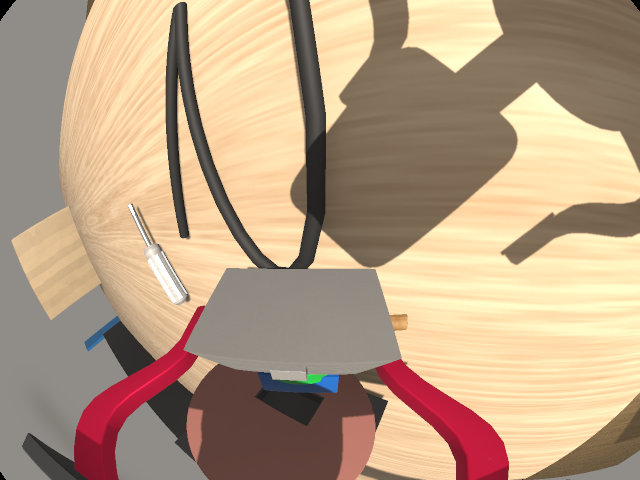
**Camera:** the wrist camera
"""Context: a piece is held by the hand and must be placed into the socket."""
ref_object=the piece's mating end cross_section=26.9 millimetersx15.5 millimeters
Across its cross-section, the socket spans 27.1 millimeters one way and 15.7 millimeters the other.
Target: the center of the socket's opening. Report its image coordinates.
(289, 398)
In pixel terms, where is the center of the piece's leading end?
(301, 376)
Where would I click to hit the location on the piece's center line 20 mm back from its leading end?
(297, 345)
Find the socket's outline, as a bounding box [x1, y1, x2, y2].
[256, 373, 322, 424]
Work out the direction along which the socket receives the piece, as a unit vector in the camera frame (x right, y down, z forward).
[-0.05, 0.85, 0.53]
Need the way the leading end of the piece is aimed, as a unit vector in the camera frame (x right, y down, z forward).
[0.00, 0.88, 0.47]
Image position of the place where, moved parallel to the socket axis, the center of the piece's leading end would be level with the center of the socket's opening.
(302, 400)
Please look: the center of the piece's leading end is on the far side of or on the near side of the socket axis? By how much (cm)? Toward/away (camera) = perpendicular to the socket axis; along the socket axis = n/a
0.19 cm to the near side
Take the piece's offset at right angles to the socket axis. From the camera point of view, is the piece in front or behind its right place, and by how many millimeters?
In front, 1.9 mm
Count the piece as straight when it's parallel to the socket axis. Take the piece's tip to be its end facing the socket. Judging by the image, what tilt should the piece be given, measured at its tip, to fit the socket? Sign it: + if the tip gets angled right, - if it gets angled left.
-2°
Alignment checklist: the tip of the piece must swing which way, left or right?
left
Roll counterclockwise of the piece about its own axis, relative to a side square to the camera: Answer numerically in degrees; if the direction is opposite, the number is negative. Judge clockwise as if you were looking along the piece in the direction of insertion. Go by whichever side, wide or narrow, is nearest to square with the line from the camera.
-9
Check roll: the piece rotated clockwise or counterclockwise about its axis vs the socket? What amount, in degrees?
27 deg counterclockwise
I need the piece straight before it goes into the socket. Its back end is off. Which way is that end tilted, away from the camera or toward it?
Away from the camera.
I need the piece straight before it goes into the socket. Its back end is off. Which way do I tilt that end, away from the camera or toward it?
Toward the camera.
